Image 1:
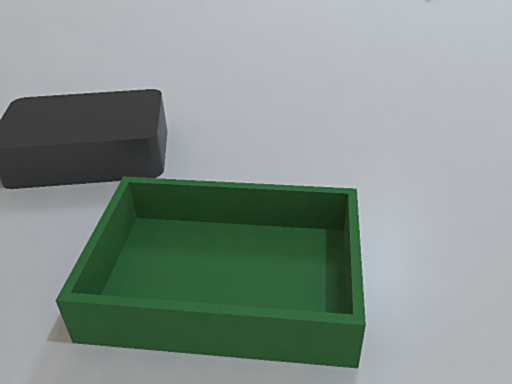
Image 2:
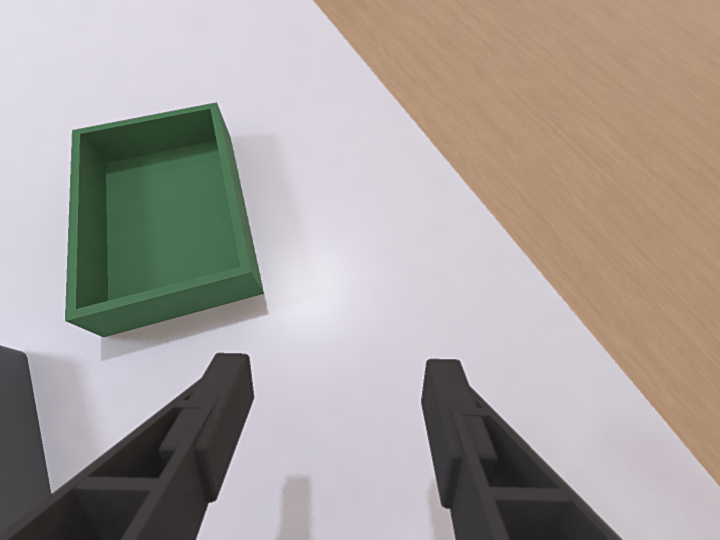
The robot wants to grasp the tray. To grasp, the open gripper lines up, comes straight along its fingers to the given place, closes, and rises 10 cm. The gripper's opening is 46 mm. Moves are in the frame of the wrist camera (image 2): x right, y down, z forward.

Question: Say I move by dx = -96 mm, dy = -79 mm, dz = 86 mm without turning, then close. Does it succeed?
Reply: No
